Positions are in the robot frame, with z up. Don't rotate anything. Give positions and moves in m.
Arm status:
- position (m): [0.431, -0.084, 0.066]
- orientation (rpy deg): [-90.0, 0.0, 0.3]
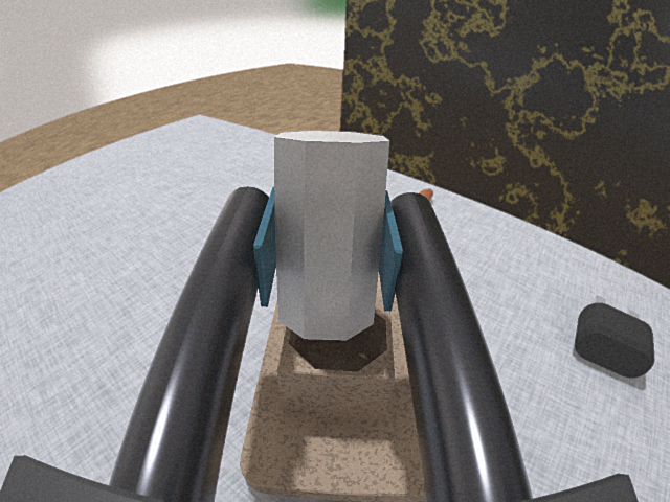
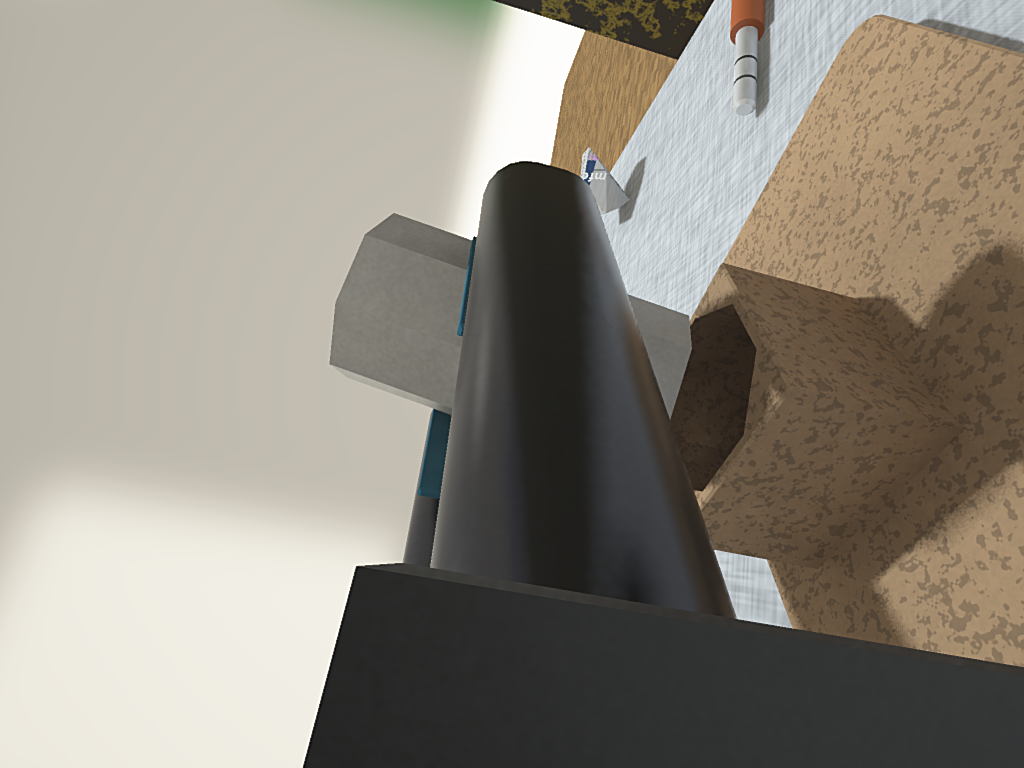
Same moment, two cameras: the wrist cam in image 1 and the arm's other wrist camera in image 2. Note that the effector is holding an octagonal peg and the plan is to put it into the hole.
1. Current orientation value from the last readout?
[-90.0, 0.0, 0.3]
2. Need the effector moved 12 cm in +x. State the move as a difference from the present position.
[0.120, 0.000, 0.000]
